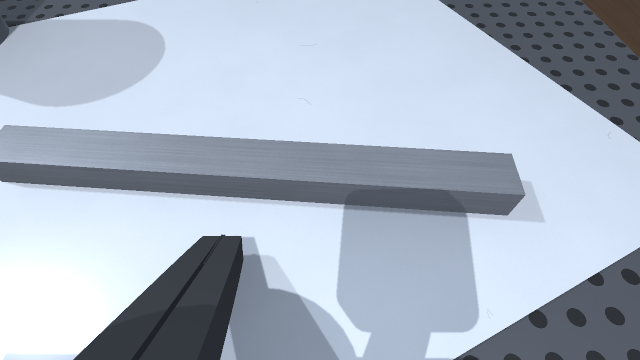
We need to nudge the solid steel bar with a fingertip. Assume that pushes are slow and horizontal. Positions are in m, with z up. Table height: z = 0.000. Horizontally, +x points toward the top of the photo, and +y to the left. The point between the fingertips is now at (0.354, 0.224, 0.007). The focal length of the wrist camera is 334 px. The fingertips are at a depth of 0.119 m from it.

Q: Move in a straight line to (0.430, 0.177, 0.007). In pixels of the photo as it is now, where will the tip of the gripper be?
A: (346, 103)

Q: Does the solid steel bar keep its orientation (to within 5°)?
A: No.
